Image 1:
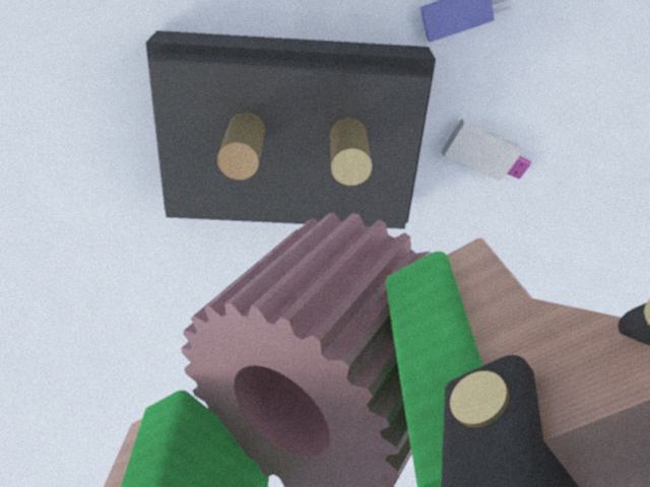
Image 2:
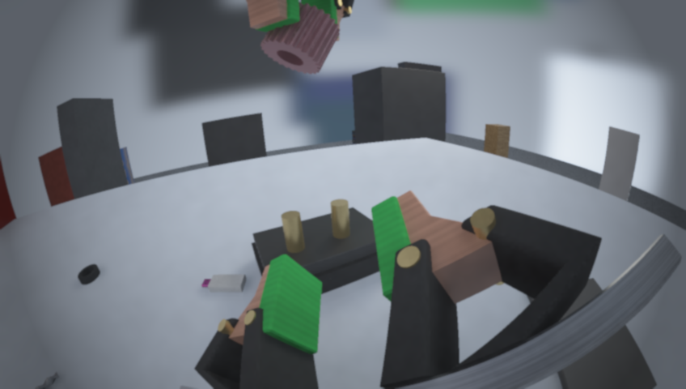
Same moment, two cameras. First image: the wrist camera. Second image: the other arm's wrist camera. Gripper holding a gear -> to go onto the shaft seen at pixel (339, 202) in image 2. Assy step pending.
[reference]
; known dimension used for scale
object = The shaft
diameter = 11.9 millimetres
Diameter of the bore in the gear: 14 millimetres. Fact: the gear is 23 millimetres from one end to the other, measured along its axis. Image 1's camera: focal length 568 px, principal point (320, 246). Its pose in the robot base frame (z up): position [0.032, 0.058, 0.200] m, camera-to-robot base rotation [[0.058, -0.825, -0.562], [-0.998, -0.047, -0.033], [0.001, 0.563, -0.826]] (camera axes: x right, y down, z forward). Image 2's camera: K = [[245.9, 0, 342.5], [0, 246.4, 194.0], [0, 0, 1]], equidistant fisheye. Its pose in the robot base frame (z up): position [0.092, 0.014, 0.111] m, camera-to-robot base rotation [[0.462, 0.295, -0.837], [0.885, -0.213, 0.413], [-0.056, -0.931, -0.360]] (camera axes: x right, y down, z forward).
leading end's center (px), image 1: (366, 307)
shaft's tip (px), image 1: (238, 161)
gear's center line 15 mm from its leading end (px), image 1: (313, 371)
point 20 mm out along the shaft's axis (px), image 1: (228, 194)
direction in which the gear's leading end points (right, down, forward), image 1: [0.52, -0.48, 0.70]
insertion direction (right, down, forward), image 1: [0.00, -0.56, 0.83]
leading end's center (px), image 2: (289, 58)
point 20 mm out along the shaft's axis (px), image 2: (337, 172)
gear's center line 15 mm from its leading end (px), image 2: (304, 33)
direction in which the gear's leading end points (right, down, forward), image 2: [-0.40, 0.92, 0.07]
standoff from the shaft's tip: 86.6 mm
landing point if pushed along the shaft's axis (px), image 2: (306, 226)
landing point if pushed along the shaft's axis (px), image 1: (345, 102)
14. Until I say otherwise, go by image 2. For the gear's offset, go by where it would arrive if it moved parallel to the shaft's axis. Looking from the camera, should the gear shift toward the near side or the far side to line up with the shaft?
Far side
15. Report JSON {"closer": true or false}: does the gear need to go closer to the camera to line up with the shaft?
{"closer": false}
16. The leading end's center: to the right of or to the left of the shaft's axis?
left
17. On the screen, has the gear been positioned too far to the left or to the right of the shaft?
It has been positioned too far to the left.
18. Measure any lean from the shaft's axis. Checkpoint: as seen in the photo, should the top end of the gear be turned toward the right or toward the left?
left
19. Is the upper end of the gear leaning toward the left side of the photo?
No
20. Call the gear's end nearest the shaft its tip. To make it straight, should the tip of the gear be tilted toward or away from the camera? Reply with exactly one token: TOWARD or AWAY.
AWAY
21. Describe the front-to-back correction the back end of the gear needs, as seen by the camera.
Leaning toward the camera
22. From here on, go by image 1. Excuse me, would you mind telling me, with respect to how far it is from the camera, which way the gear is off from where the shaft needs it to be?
Too near the camera
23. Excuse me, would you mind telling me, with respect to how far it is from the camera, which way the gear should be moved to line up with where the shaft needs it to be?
Farther from the camera
